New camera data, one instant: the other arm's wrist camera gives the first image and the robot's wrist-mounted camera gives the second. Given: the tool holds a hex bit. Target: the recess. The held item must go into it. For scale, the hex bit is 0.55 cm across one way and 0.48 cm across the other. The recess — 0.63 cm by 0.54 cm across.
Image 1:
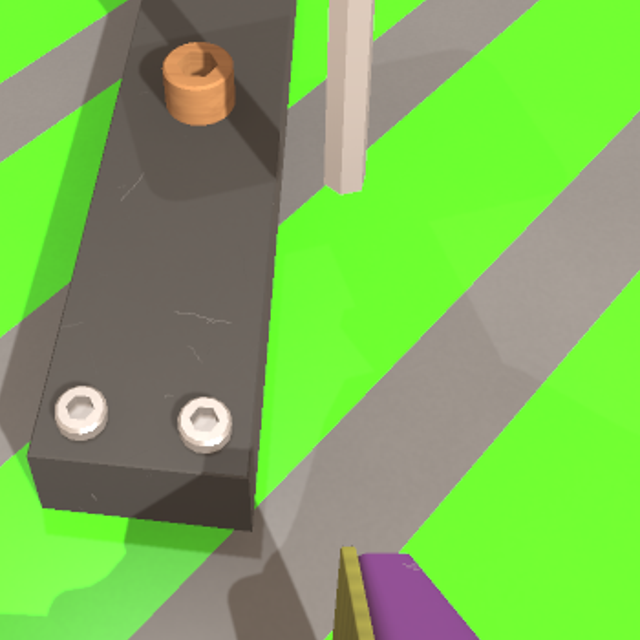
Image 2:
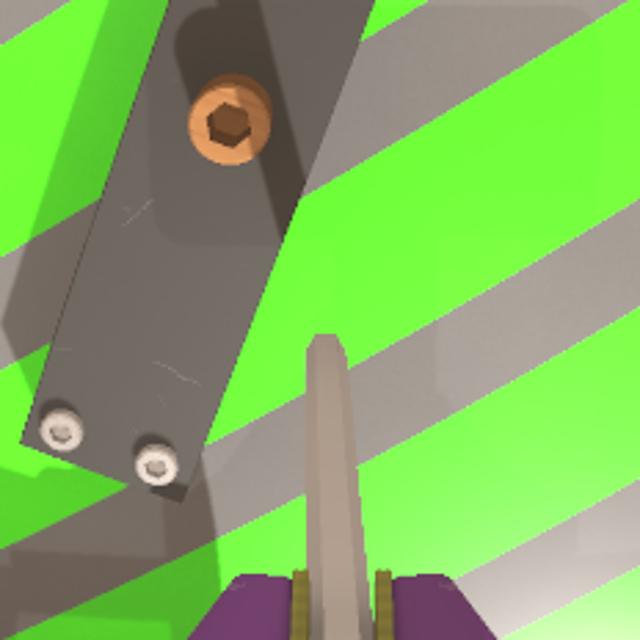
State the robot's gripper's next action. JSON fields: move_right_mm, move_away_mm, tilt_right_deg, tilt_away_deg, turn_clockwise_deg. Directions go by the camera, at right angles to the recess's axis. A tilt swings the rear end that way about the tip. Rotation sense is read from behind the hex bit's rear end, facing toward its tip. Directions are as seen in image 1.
{"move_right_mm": -19.6, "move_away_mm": 25.9, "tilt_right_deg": -1, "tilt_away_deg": -3, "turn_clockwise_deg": 20}
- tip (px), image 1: x=344, y=181
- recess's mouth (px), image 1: x=197, y=63
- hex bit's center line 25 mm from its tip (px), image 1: x=351, y=25
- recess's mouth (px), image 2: x=228, y=125
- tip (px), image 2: x=325, y=350
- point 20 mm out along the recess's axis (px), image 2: x=213, y=166
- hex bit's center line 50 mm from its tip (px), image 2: x=334, y=527
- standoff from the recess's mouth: 2.4 mm
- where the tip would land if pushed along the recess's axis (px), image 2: x=325, y=343
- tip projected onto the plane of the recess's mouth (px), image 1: x=344, y=194
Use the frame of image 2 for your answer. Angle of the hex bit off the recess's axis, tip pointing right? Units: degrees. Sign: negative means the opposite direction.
-1.2
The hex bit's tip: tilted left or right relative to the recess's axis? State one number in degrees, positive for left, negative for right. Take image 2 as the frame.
1.2
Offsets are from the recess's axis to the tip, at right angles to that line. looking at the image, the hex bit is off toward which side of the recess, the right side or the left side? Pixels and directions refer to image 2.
the right side
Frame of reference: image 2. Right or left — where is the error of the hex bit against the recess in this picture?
Right
